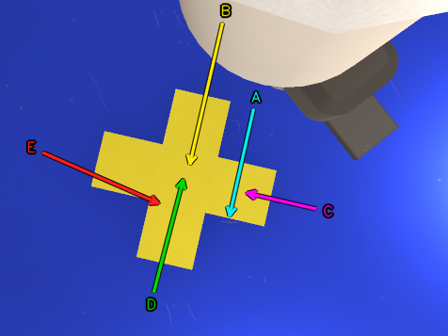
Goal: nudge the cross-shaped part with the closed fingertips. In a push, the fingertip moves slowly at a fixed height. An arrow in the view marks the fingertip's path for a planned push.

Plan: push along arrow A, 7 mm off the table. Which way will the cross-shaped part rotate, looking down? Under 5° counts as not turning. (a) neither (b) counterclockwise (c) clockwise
c
